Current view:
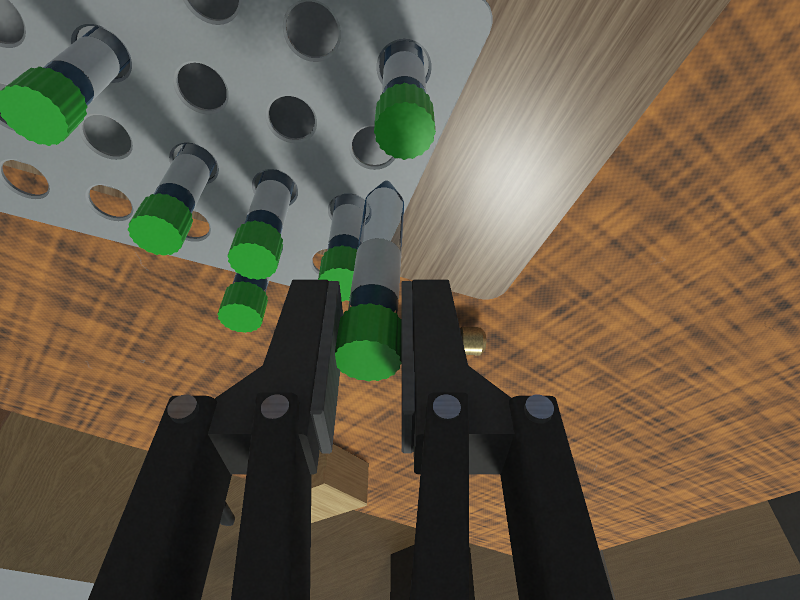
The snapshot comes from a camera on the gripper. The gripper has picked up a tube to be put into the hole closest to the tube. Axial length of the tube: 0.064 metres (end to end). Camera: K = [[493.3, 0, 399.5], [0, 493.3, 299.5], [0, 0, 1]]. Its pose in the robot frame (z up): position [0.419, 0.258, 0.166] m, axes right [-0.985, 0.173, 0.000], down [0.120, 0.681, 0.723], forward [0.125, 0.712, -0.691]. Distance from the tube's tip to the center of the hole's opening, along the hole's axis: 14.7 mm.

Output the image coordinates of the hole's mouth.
(373, 148)
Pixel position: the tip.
(386, 184)
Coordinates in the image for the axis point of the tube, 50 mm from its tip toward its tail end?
(372, 310)
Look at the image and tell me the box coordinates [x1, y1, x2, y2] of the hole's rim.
[351, 127, 395, 167]
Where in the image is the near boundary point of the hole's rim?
(374, 127)
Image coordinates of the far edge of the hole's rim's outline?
(373, 167)
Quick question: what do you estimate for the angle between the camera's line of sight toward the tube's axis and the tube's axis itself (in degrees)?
33.1 degrees
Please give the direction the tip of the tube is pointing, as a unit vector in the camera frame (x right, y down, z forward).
[0.04, -0.72, 0.69]
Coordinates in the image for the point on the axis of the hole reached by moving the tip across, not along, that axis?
(371, 174)
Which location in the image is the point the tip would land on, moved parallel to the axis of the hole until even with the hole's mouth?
(387, 158)
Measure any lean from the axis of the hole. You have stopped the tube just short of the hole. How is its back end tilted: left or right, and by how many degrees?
Left, 2.4°
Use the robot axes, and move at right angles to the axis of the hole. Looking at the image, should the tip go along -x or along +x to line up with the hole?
+x
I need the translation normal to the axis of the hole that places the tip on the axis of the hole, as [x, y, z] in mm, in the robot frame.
[3.5, -4.0, 0.0]
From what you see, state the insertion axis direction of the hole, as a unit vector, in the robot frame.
[0.00, 0.00, -1.00]
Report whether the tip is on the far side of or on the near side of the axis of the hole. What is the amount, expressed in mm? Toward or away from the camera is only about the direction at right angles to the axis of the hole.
far side, 3.0 mm
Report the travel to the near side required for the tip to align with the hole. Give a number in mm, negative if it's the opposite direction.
3.0
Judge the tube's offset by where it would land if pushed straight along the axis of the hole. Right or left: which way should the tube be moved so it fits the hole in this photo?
left
